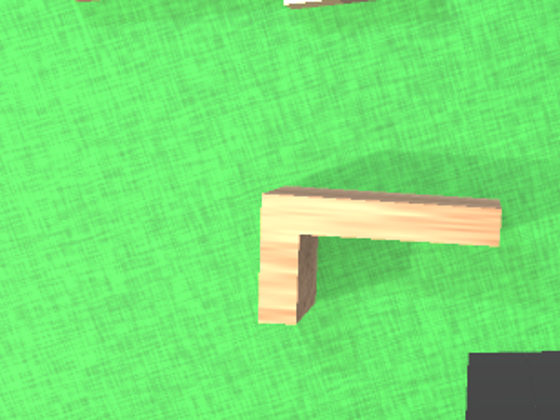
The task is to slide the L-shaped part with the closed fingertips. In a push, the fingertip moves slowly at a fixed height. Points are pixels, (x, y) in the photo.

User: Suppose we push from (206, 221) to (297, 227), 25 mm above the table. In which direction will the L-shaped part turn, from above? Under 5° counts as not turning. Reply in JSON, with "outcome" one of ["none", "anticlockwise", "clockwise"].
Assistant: {"outcome": "none"}

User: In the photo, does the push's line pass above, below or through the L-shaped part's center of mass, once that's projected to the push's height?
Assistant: Through it

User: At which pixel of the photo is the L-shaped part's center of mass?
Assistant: (359, 230)

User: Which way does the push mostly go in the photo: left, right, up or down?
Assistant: right
